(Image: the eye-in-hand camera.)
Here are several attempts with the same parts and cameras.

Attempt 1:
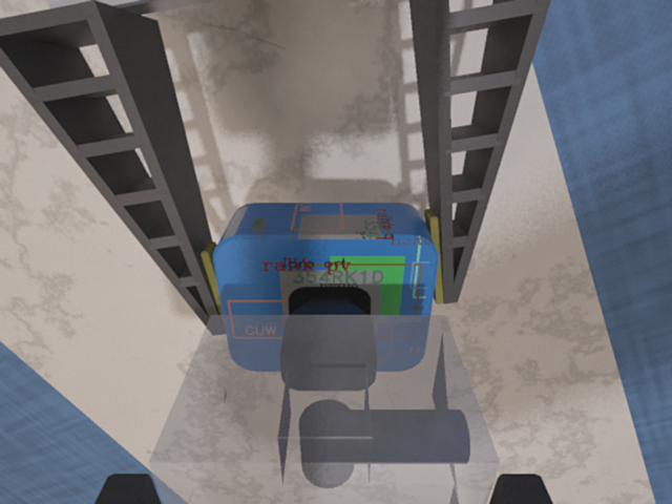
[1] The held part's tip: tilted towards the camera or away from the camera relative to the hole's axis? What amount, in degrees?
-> 0°

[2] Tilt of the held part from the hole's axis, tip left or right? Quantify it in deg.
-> 0°
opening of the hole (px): (329, 310)
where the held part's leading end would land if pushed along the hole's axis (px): (329, 310)
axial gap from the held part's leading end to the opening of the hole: 0 mm

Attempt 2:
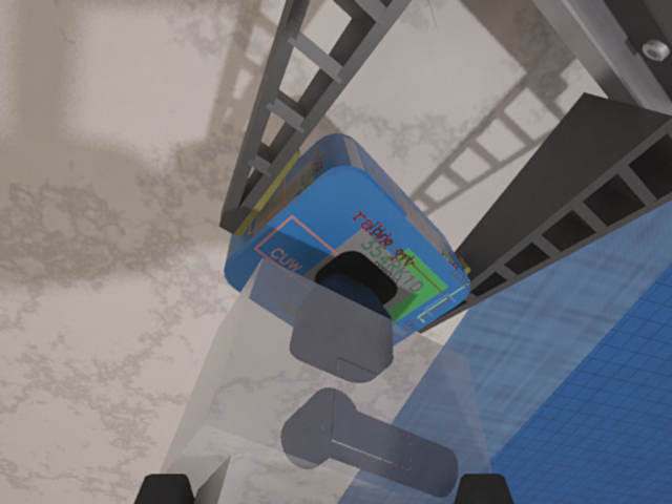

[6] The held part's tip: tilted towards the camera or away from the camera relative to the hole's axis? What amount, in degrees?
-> 0°

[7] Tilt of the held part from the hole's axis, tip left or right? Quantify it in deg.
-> right, 10°
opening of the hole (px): (356, 285)
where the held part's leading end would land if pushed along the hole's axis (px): (345, 284)
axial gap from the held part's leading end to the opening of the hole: 3 mm

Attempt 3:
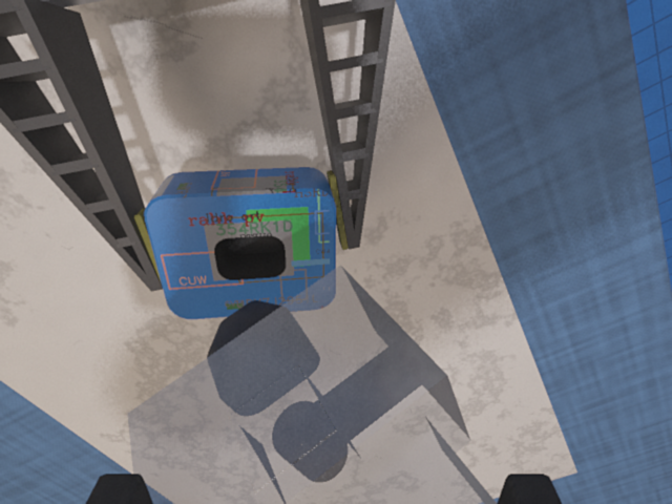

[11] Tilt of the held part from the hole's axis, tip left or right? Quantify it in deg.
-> left, 20°
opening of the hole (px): (250, 258)
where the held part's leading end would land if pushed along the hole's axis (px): (251, 258)
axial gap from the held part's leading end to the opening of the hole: 30 mm

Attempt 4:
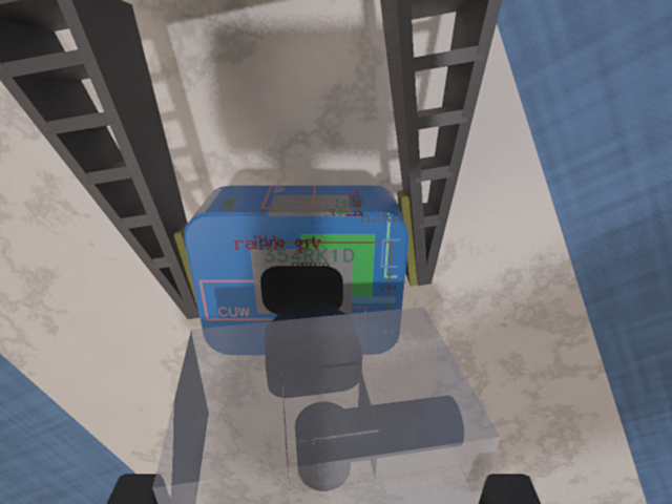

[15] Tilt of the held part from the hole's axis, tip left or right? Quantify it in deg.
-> left, 9°
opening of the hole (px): (302, 291)
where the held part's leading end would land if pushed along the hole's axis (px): (307, 308)
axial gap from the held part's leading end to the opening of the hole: 4 mm

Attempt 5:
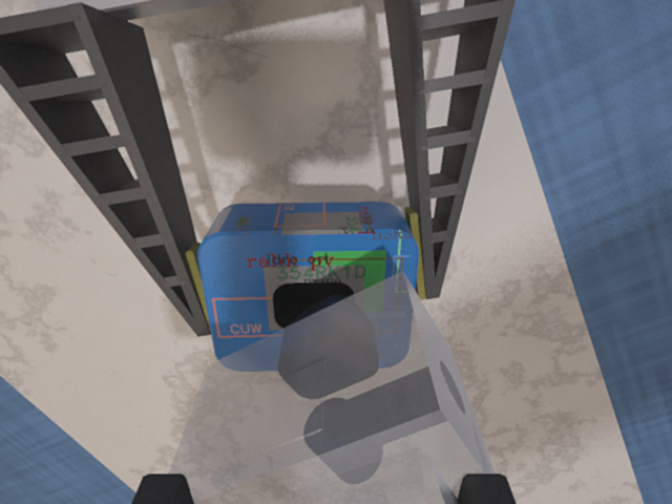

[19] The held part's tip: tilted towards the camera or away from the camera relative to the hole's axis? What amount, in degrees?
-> towards, 3°

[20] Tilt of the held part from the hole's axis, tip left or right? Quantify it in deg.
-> right, 2°
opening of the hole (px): (314, 307)
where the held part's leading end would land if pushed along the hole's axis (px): (329, 307)
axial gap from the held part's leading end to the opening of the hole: 2 mm

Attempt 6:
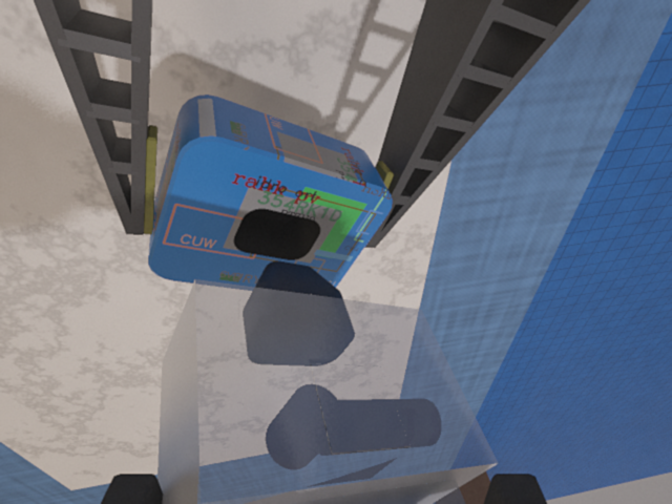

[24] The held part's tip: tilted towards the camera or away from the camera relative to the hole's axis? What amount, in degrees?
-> 0°

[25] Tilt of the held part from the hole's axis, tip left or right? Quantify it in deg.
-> 0°
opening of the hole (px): (278, 236)
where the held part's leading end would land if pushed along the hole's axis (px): (277, 236)
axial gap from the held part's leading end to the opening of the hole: 14 mm

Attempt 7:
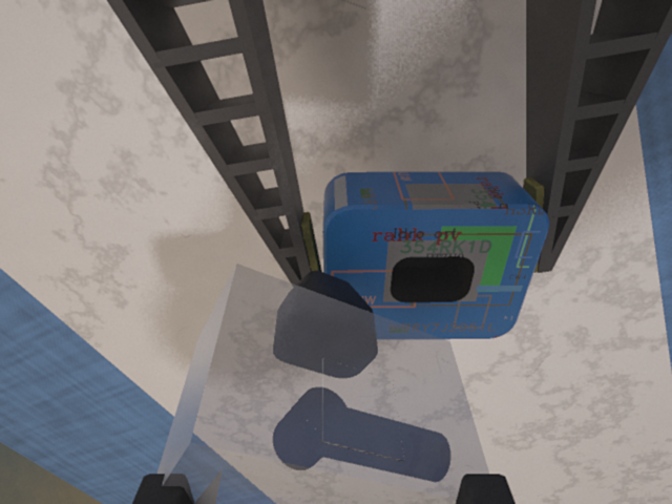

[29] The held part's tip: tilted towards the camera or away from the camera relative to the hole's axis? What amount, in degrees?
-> towards, 5°

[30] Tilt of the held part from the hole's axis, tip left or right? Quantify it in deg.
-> 0°
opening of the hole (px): (431, 280)
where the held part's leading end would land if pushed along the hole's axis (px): (325, 275)
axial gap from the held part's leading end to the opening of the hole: 5 mm

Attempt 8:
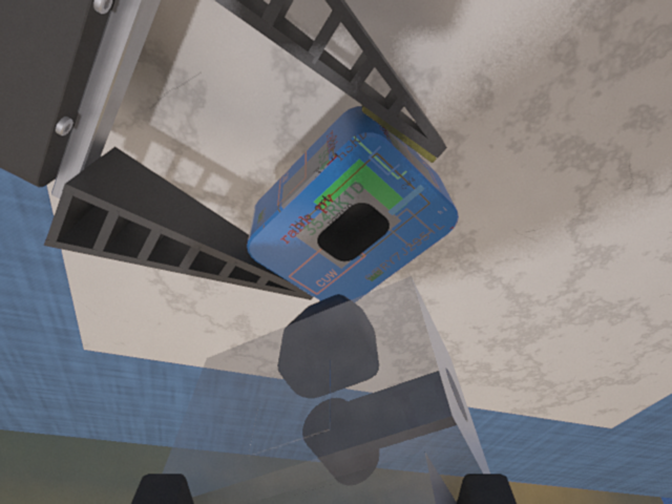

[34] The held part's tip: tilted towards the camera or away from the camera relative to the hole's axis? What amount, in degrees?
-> away, 10°

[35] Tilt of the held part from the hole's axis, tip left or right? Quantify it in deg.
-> right, 2°
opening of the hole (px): (353, 233)
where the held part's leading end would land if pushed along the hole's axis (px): (326, 249)
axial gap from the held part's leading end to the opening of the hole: 26 mm
